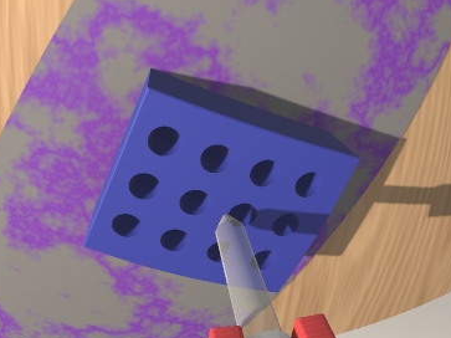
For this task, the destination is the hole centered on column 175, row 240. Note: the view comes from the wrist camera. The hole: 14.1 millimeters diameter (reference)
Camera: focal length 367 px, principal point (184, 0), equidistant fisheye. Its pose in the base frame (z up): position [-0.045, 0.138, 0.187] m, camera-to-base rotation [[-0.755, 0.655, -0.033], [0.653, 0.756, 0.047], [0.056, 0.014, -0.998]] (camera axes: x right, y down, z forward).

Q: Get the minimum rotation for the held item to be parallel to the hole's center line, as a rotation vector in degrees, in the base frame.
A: [1, 0, 0]

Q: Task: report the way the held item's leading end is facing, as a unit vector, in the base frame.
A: [-0.01, -0.01, -1.00]

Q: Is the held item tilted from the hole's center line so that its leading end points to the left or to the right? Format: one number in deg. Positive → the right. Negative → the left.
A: 0

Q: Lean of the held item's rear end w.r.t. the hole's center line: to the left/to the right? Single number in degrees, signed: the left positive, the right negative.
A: 0

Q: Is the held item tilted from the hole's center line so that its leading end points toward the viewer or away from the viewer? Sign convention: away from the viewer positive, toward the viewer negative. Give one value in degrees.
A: -1

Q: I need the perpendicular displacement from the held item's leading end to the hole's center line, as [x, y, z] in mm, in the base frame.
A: [27.4, -3.7, 0.0]
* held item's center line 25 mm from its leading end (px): (235, 250)
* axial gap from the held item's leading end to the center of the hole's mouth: 2.8 mm
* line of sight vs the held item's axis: 37°

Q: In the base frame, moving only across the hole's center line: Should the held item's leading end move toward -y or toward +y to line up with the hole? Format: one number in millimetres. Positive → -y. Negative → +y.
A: 3.7
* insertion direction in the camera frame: [-0.06, -0.01, 1.00]

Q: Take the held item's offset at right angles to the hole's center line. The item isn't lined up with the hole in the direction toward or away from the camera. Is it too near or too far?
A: Too near
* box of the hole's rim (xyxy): [160, 229, 189, 251]
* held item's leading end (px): (225, 216)
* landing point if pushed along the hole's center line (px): (225, 213)
